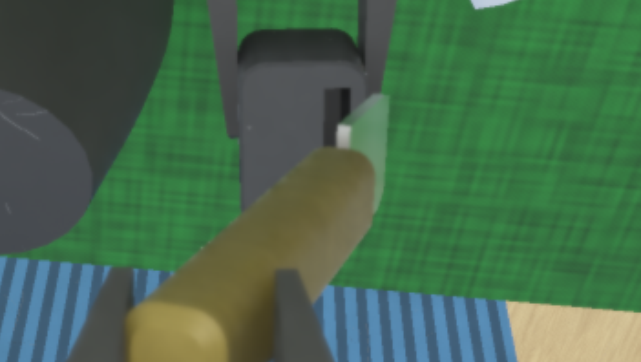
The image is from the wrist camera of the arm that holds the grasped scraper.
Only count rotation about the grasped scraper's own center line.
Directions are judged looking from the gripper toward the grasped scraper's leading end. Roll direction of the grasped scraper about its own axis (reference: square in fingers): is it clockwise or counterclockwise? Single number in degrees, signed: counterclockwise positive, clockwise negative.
-1

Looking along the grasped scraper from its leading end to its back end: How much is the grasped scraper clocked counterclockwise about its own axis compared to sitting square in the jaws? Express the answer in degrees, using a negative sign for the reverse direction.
1

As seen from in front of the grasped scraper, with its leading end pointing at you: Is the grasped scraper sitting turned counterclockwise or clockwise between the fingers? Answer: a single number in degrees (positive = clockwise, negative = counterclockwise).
-1

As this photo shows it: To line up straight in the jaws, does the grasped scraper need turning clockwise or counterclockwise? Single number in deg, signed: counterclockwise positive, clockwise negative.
1
